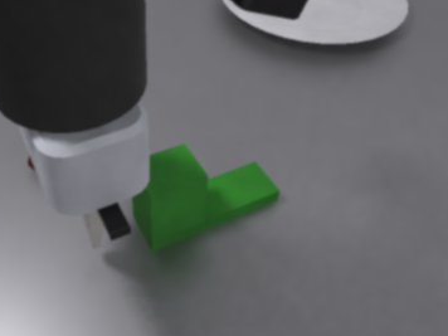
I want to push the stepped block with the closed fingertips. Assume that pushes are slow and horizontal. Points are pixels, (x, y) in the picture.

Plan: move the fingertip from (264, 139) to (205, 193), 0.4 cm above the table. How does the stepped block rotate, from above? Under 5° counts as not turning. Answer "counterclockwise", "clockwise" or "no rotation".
clockwise
